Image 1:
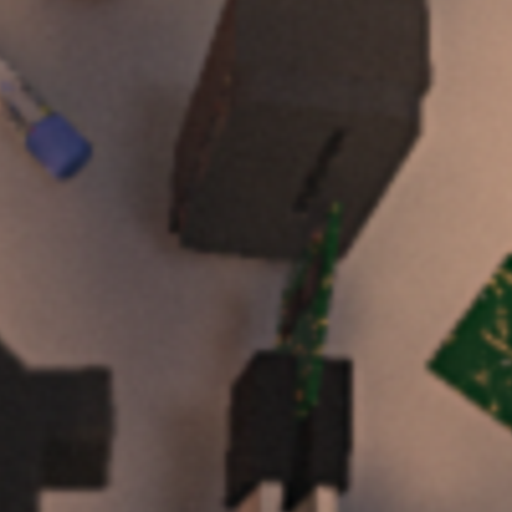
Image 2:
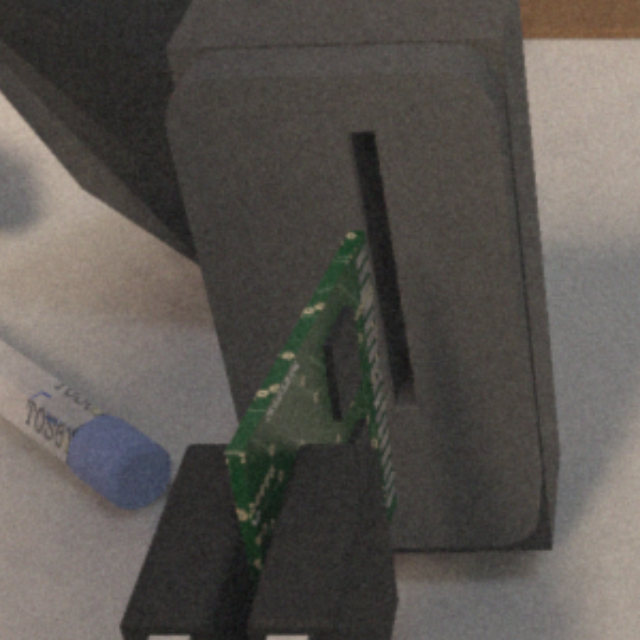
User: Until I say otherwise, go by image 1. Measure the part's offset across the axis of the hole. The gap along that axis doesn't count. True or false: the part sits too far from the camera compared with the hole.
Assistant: True
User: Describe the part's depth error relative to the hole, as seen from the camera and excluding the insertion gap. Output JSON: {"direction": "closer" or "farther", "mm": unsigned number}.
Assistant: {"direction": "farther", "mm": 4}
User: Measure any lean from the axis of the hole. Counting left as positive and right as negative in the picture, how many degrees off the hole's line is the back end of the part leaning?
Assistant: 6°
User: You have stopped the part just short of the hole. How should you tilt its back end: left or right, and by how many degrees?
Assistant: Right, 6°
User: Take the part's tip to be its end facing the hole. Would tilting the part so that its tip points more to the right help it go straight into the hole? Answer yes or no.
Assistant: no
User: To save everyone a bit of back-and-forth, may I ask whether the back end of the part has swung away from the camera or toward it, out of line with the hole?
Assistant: Toward
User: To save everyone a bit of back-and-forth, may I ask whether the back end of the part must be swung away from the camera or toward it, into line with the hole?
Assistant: Away
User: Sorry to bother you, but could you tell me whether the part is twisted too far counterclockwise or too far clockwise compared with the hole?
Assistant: Clockwise
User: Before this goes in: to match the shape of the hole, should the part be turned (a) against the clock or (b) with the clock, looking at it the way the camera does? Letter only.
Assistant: a
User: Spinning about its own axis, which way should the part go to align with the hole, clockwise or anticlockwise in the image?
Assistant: It should go anticlockwise.
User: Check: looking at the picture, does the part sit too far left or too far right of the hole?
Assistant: Too far left
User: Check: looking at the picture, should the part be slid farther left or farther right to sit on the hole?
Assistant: Farther right
